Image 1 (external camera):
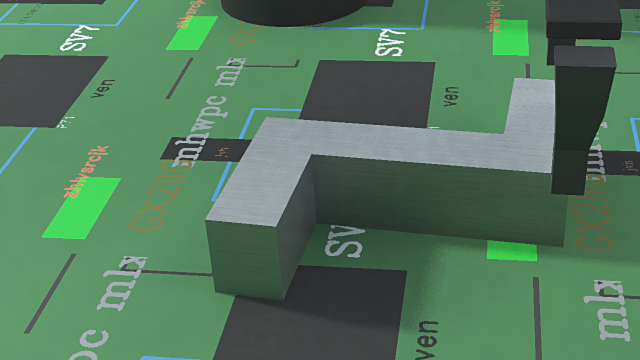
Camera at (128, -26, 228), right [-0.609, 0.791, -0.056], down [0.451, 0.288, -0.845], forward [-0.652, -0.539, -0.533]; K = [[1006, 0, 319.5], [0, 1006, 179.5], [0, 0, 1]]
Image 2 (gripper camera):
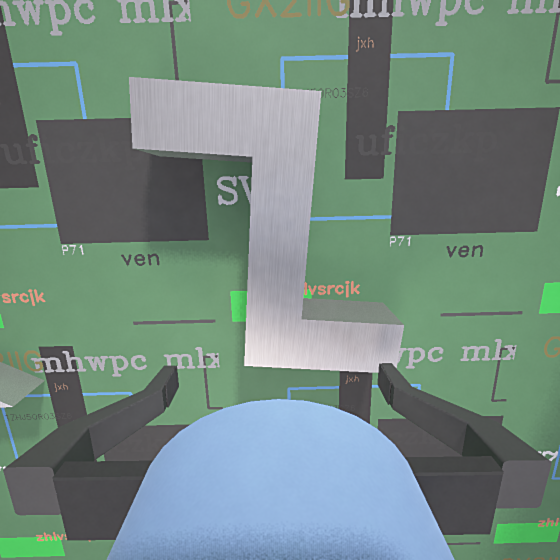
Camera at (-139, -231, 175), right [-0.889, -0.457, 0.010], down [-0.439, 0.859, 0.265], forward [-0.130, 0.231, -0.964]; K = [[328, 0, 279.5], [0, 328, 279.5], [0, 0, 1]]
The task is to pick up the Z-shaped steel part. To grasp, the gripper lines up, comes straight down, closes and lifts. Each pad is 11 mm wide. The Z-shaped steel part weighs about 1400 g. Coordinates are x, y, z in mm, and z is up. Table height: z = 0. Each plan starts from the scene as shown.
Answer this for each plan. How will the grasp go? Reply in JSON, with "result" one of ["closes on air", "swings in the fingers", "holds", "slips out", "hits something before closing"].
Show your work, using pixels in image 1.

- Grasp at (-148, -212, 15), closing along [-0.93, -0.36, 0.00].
Open fingertips: (377, 249) and (426, 128)
Their height above the table: 15 mm
Way in: clear.
The fingers overlap it by 17 mm from their tips.
Width at the pads: 26 mm
Once gripped, the pads press on it head-on.
Weight: about 1400 g
Center of mass: (408, 179), 2 mm horizontally from the middle of where it's gripped
The pads can hold that.
Answer: {"result": "holds"}

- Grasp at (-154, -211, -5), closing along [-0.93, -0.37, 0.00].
Open fingertips: (390, 286) and (433, 163)
Their height above the table: -5 mm
Way in: a finger hits the table at (422, 152).
Answer: {"result": "hits something before closing"}

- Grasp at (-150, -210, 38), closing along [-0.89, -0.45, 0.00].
Open fingertips: (394, 196) and (420, 79)
Their height above the table: 38 mm
Way in: clear.
Between the pads: nothing. They close 6 mm short of it.
Answer: {"result": "closes on air"}

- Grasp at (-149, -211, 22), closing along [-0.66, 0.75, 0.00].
Open fingertips: (292, 178) and (520, 159)
Their height above the table: 22 mm
Way in: a finger hits the Z-shaped steel part at (520, 129).
Answer: {"result": "hits something before closing"}

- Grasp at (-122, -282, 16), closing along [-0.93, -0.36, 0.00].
Open fingertips: (184, 222) and (262, 110)
Their height above the table: 16 mm
Way in: clear.
Between the pads: nothing. They close 10 mm to the side of it.
Answer: {"result": "closes on air"}
